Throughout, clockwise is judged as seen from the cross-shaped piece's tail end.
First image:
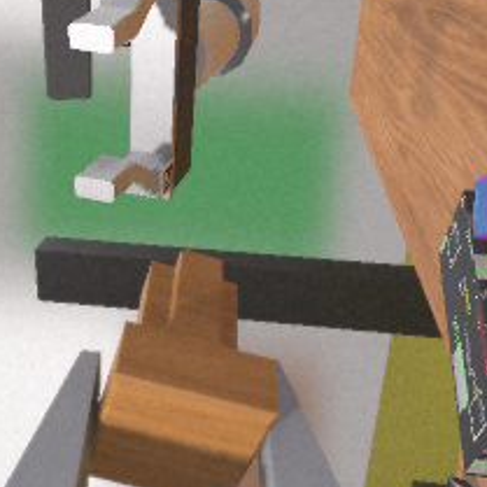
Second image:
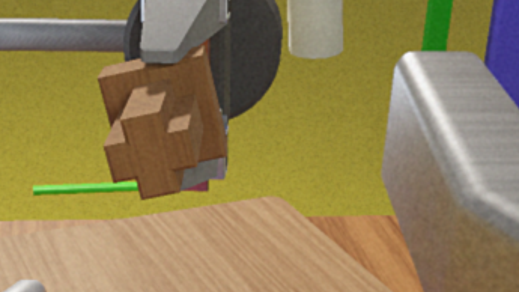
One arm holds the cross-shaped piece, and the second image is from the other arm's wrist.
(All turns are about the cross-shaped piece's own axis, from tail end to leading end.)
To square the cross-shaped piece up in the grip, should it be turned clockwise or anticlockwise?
anticlockwise
